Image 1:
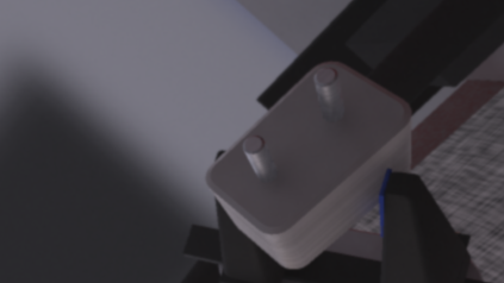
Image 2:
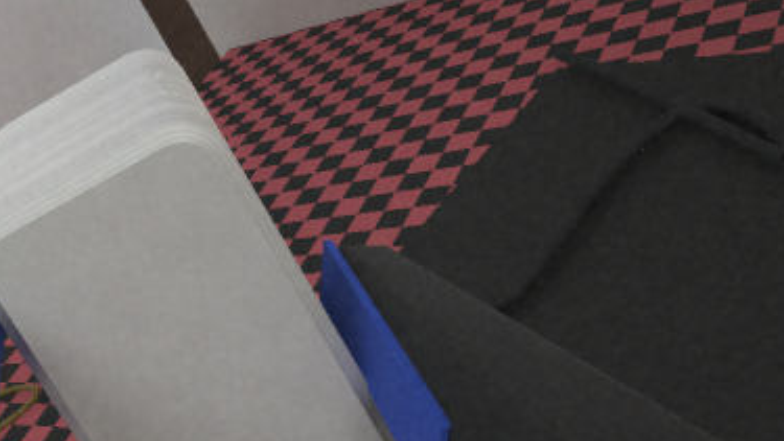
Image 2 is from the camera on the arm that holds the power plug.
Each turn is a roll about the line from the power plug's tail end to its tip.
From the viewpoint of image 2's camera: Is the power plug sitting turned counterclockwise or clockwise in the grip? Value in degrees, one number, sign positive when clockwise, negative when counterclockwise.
-30
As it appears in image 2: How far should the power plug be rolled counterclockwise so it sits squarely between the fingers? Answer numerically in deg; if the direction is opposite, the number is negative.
-30
